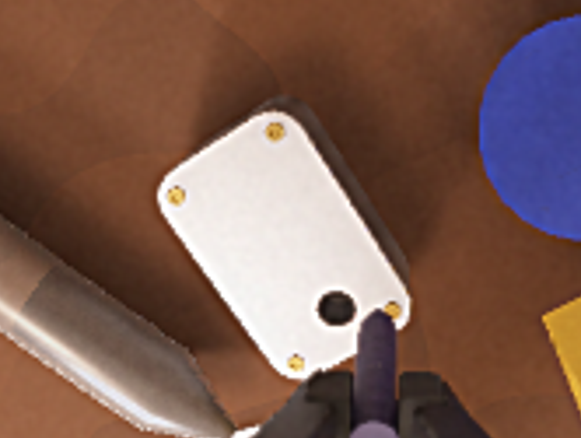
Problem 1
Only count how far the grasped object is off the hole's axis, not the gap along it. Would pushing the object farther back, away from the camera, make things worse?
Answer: No
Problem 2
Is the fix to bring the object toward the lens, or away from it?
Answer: Away from the lens, 5.6 mm.
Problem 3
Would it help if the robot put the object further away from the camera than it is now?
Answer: Yes
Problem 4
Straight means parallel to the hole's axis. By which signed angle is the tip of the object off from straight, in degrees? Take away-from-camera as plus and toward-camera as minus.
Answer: -2.9°
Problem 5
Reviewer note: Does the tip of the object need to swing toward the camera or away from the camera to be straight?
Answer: The tip needs to swing 2.9° away from the camera.
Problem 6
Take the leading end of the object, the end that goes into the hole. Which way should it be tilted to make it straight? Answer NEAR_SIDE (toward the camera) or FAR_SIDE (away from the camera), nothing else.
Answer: FAR_SIDE
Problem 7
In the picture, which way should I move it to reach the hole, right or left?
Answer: left
